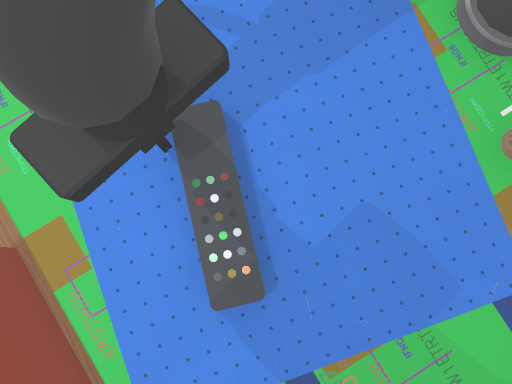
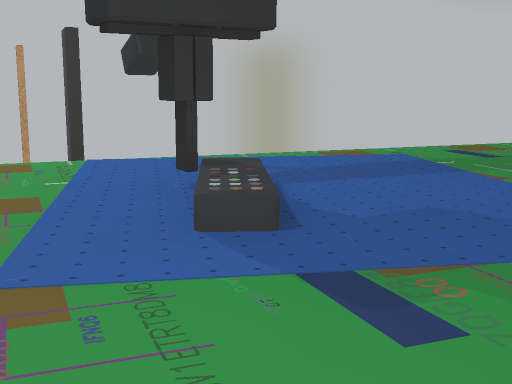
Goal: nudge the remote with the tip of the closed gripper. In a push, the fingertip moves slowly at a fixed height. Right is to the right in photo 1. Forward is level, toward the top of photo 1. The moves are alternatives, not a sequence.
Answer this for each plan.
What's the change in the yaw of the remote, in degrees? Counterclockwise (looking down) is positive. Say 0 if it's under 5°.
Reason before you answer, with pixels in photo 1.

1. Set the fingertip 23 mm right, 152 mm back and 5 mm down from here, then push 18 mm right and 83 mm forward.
Center of mass: (216, 203)
Path: (185, 321) to (208, 223)
Looking along the push, its line passes 4 mm left of the center of mass.
The fingertip meets that side 64° from head-on, so it slides along it, and the force ends up right of the center of mass.
That turns it counterclockwise.
Answer: 13

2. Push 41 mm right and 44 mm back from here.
Center of mass: (216, 203)
Path: (161, 142) to (208, 193)
Looking along the push, its line passes 1 mm left of the center of mass.
The fingertip meets that side 60° from head-on, so it slides along it, and the force ends up left of the center of mass.
That turns it clockwise.
Answer: -14
